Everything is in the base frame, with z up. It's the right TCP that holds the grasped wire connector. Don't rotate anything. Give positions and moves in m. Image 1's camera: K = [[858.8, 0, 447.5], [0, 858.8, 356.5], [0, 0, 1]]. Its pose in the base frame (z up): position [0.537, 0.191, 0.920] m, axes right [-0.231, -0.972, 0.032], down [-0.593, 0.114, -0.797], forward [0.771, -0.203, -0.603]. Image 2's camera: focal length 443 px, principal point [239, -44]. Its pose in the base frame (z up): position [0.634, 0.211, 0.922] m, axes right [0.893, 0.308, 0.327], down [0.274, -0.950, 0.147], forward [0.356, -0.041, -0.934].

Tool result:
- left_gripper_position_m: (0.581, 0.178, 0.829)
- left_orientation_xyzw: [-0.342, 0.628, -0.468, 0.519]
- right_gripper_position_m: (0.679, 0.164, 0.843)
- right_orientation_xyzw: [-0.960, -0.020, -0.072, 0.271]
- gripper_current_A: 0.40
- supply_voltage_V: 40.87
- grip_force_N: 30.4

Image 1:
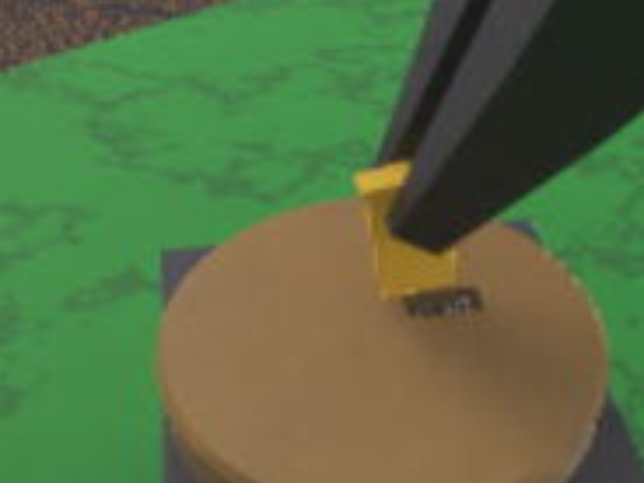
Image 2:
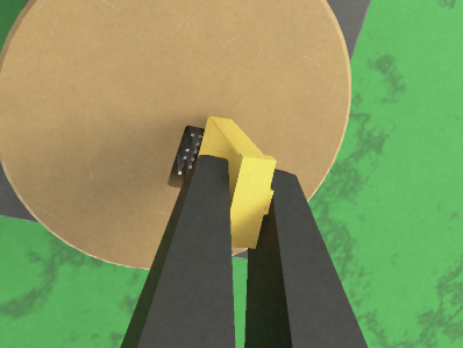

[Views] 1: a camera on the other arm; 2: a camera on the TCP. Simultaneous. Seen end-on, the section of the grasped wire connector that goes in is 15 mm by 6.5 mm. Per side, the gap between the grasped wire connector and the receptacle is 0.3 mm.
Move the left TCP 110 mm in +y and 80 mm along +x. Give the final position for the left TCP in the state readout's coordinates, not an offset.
(0.661, 0.288, 0.829)
